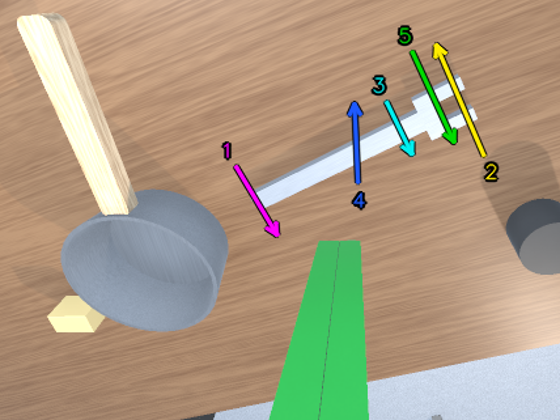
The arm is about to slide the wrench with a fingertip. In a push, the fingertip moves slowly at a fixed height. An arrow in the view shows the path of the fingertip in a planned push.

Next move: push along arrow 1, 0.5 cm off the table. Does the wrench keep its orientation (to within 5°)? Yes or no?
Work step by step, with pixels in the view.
The push goes from (236, 166) to (276, 234).
In the view, it goes mostly down.
The center of mass is at (363, 148).
The push's line passes left of the center of mass.
Pushing down, left of the center of mass, turns it counterclockwise.
Answer: No
